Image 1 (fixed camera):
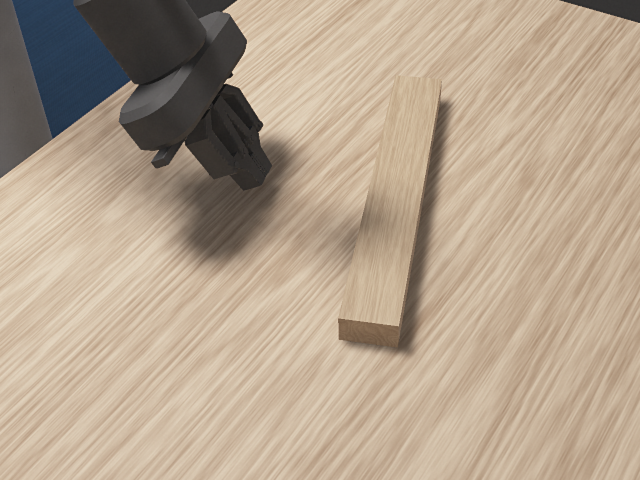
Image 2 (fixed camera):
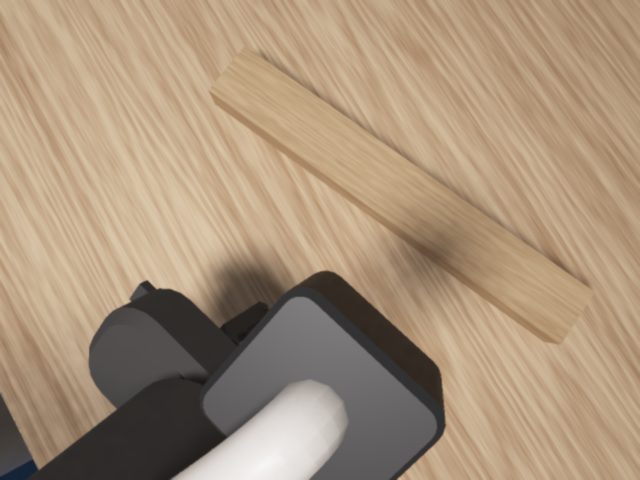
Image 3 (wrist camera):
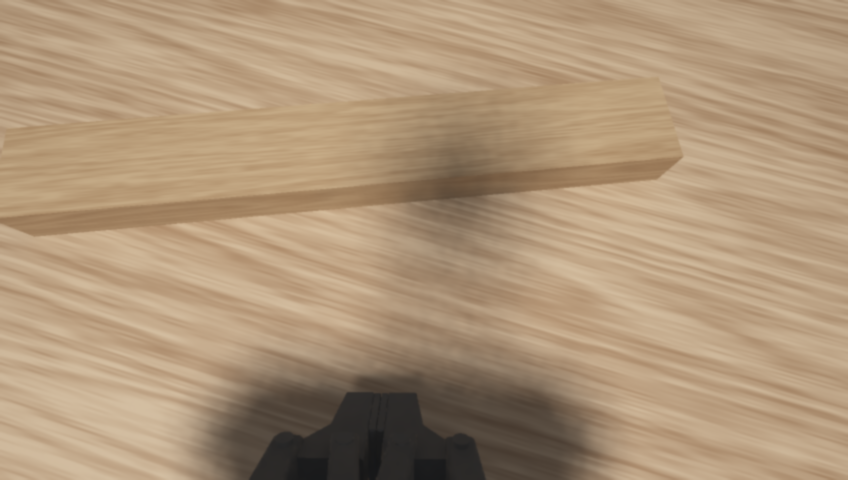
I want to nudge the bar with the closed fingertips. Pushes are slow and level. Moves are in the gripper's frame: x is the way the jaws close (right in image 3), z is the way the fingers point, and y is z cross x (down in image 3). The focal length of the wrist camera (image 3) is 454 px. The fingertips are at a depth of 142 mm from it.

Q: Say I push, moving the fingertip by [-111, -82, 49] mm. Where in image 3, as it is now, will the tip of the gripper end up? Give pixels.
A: [95, 138]

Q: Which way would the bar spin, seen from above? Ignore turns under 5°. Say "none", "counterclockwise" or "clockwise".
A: clockwise

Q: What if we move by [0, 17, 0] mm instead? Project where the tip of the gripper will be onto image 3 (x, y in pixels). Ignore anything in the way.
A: [381, 461]
